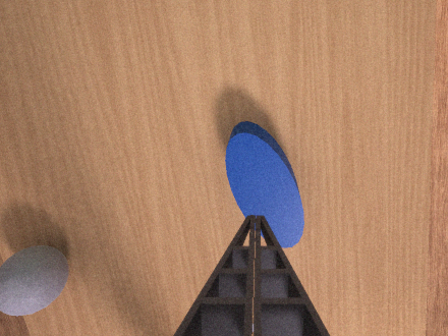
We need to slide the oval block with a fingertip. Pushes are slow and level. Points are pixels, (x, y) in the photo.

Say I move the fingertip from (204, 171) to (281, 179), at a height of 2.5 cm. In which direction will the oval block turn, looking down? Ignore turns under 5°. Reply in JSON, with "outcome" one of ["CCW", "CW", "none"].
{"outcome": "CW"}
